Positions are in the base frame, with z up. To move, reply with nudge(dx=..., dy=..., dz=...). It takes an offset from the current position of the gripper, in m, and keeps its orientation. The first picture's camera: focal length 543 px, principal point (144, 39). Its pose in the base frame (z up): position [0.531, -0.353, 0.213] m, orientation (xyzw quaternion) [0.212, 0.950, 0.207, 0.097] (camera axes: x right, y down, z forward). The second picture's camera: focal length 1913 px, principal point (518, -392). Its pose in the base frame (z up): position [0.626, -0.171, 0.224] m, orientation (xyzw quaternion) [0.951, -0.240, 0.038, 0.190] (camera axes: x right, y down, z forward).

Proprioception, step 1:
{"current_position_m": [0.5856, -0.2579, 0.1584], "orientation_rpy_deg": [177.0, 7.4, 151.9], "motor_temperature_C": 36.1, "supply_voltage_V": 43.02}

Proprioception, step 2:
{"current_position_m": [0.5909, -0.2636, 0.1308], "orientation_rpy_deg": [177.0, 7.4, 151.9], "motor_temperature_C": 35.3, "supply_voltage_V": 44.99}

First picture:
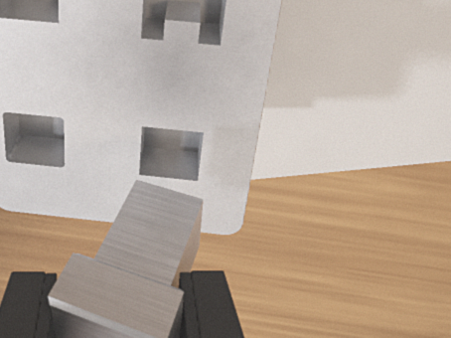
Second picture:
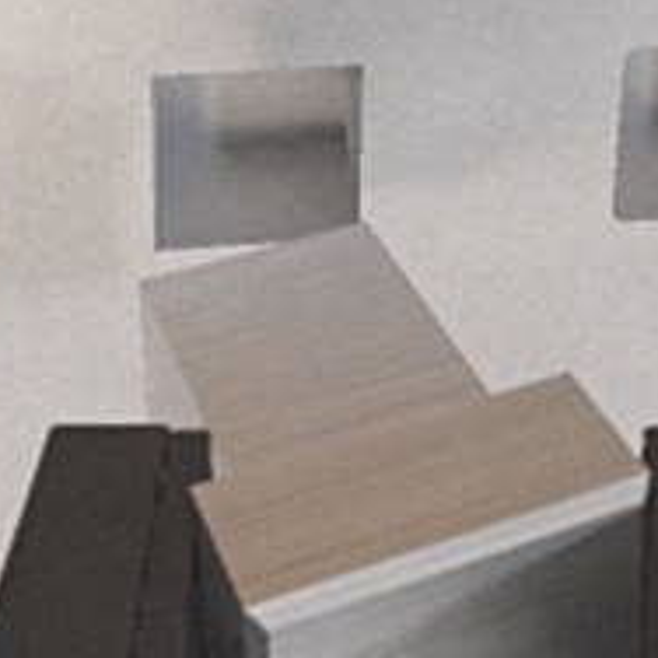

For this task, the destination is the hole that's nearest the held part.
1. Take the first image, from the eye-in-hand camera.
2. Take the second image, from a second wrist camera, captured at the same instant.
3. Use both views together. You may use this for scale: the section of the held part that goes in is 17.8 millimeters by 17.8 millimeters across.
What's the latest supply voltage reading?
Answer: 44.99 V
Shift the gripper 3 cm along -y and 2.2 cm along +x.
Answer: nudge(dx=0.0220, dy=-0.0300, dz=0.0000)
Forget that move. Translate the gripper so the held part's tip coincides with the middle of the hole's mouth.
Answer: nudge(dx=0.0008, dy=-0.0004, dz=-0.0238)
